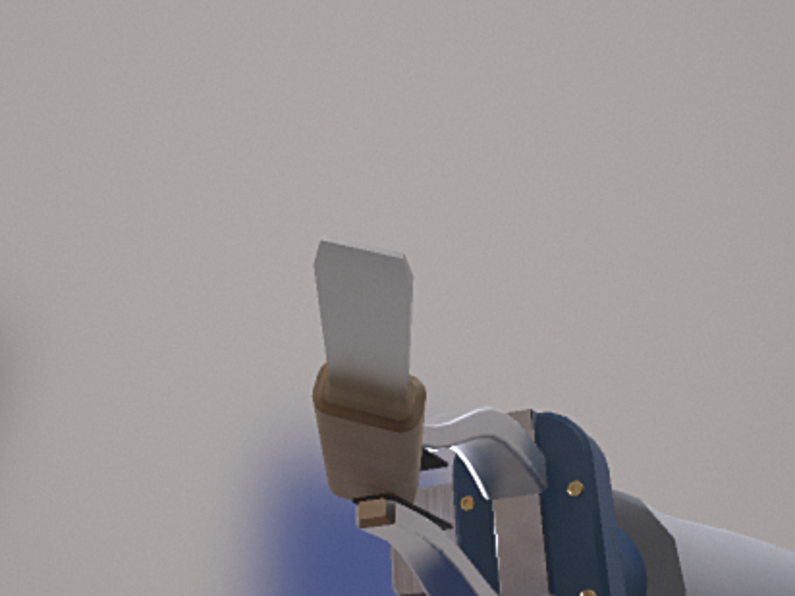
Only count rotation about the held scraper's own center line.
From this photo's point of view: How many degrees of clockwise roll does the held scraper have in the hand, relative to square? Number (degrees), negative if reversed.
17

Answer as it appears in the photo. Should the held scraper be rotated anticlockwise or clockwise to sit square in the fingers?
anticlockwise

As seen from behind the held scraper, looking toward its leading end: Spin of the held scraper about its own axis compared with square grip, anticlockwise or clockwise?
anticlockwise
